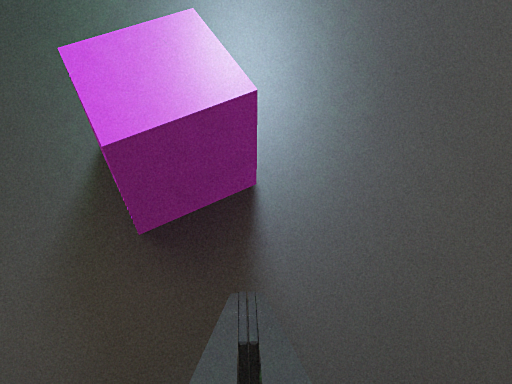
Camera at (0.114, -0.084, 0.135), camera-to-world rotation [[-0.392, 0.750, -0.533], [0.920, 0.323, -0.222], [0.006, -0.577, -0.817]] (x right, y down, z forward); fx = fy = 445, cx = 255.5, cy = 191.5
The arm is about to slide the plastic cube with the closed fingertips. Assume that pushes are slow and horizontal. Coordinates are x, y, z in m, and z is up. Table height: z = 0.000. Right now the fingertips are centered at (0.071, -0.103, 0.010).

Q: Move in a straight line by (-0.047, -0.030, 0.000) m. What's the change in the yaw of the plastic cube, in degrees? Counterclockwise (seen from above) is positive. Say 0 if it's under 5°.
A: 16

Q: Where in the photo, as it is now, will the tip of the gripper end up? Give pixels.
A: (223, 162)

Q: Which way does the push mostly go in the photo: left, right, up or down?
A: up
